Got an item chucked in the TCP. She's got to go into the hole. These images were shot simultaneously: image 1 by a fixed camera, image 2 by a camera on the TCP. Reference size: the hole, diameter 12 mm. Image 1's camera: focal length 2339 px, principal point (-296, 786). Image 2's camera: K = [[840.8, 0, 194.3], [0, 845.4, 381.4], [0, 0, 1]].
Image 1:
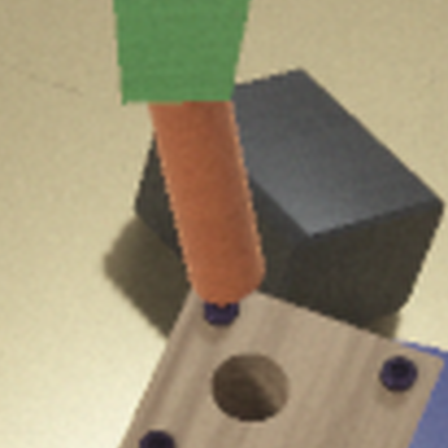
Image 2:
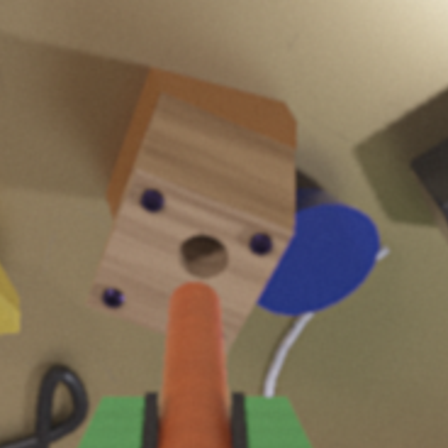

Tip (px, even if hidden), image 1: (228, 280)
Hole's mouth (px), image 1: (250, 387)
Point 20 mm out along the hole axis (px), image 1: (270, 317)
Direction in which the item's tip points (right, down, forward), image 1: [0.33, 0.43, 0.84]
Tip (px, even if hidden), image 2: (194, 303)
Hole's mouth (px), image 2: (203, 256)
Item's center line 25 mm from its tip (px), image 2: (194, 354)
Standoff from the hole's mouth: 28.1 mm
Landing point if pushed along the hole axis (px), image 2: (206, 230)
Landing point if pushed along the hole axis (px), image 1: (203, 381)

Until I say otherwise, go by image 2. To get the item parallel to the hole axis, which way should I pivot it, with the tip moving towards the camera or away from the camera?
Towards

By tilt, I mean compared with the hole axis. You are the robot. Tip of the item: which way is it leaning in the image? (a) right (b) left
b

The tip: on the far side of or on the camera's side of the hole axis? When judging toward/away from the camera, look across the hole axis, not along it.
Camera's side

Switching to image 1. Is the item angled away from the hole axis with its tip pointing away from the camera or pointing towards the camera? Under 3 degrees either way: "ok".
ok

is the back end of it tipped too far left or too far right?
left

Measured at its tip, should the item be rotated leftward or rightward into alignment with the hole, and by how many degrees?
Leftward, 16°
